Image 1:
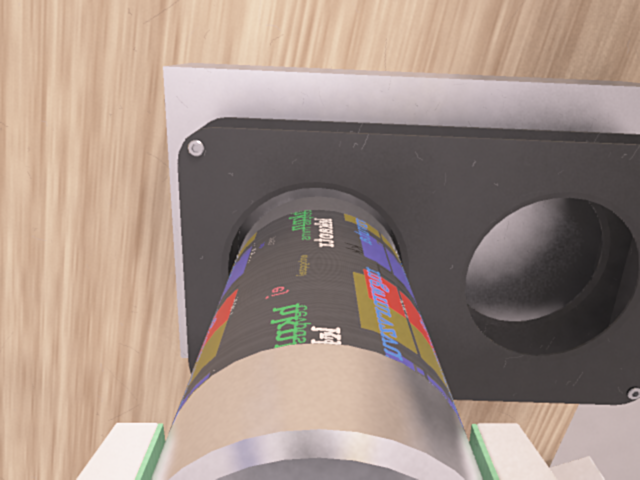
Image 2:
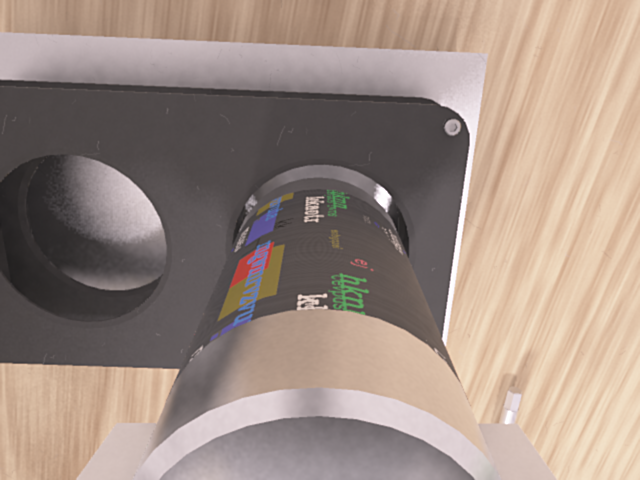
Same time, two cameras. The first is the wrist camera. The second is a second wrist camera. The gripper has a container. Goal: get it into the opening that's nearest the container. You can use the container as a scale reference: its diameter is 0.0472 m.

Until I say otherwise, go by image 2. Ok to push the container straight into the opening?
Yes. It's lined up and straight, so push it straight in.
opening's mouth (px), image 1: (315, 273)
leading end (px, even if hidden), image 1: (318, 272)
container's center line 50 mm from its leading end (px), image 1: (317, 371)
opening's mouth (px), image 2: (320, 253)
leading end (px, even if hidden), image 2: (318, 255)
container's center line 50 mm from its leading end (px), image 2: (317, 349)
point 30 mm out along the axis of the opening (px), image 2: (321, 300)
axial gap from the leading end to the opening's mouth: 0.2 mm
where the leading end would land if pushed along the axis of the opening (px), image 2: (318, 255)
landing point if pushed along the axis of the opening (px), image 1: (318, 271)
